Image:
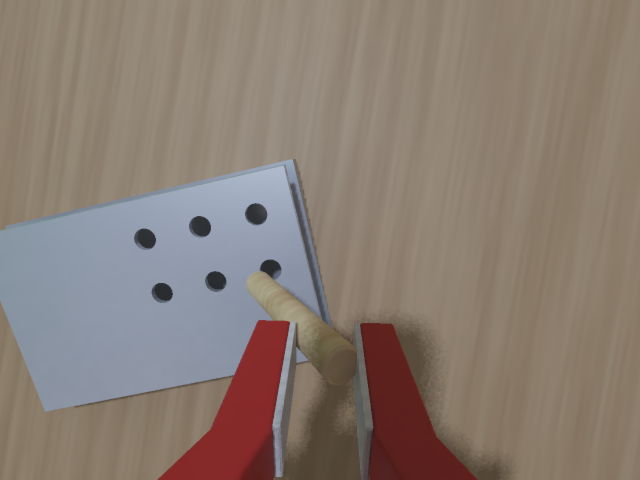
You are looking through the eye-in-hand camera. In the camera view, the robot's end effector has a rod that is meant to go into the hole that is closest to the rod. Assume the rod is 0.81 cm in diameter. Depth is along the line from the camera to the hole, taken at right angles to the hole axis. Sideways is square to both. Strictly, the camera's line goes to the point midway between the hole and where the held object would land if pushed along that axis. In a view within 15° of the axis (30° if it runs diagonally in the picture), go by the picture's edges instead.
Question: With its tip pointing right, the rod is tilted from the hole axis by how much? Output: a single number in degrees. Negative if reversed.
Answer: -23

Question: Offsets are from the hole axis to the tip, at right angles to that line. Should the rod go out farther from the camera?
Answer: Yes

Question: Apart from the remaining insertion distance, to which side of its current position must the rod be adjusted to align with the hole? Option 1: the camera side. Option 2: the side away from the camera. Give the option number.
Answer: 2

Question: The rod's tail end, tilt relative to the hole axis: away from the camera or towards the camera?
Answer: towards
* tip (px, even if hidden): [257, 283]
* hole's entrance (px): [270, 269]
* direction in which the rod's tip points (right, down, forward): [-0.43, -0.17, 0.89]
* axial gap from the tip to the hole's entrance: 26.1 mm
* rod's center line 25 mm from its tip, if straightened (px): [239, 313]
